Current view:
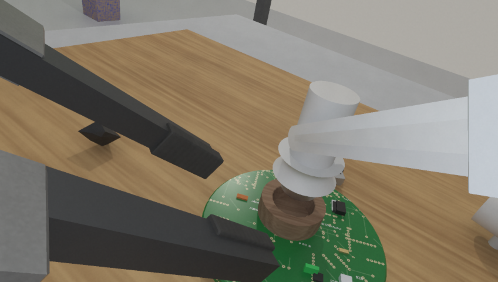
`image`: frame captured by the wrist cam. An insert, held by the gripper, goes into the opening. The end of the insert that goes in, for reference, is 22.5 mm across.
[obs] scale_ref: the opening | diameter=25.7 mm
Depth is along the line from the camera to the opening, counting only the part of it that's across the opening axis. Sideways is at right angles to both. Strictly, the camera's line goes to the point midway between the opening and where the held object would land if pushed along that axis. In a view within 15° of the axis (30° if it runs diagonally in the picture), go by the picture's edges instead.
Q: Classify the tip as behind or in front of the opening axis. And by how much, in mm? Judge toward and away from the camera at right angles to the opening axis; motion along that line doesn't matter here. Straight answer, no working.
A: 3.6 mm behind
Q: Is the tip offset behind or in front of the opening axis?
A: Behind
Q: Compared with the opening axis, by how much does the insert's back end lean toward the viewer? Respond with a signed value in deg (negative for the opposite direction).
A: 0
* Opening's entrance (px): (293, 199)
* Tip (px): (298, 188)
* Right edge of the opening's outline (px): (314, 208)
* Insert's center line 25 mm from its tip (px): (311, 154)
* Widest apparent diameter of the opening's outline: 44 px
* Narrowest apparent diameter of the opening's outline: 29 px
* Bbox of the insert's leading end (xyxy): [281, 176, 316, 201]
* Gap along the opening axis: 6.7 mm
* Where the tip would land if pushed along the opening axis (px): (295, 196)
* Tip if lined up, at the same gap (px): (296, 191)
